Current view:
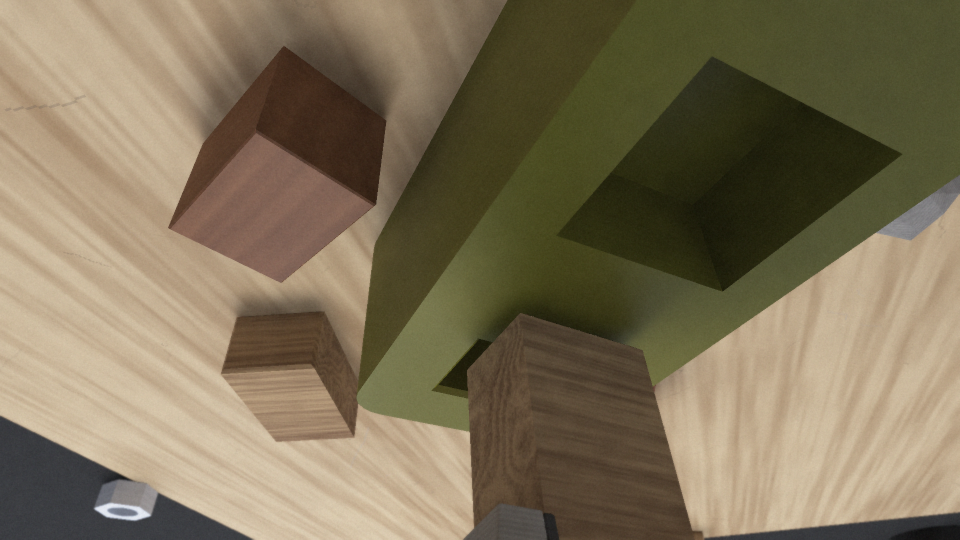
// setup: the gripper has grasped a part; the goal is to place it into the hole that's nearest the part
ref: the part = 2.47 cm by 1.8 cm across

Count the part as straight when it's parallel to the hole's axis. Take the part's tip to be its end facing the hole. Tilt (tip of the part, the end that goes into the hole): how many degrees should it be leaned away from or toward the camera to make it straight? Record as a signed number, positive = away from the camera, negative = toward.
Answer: -2.3°
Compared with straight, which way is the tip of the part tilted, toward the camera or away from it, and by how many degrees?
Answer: Away from the camera, 2.3°
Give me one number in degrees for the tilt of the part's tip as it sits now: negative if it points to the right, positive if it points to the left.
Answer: +2.0°
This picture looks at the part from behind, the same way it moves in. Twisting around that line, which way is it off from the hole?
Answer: Clockwise.
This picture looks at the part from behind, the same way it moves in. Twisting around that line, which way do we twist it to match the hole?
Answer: Counterclockwise.
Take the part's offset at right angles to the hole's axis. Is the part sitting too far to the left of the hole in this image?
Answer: No
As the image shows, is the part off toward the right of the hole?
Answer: Yes
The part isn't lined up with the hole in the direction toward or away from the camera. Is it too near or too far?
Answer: Too near
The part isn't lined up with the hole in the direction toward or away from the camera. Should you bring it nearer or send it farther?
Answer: Farther
